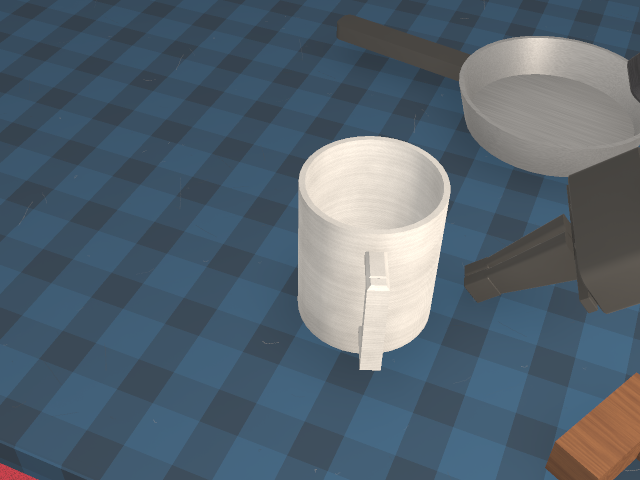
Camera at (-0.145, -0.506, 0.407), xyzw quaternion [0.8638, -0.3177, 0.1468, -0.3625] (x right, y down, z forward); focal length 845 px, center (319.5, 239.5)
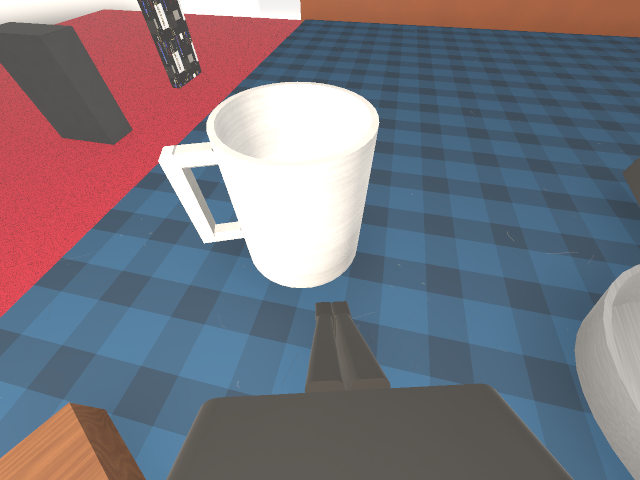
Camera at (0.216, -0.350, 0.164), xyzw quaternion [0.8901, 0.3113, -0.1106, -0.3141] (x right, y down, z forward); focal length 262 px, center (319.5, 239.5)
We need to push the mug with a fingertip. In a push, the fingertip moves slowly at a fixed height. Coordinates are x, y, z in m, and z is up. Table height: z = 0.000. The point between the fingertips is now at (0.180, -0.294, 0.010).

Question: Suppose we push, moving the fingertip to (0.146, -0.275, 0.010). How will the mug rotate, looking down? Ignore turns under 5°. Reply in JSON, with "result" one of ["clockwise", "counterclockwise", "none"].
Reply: {"result": "none"}
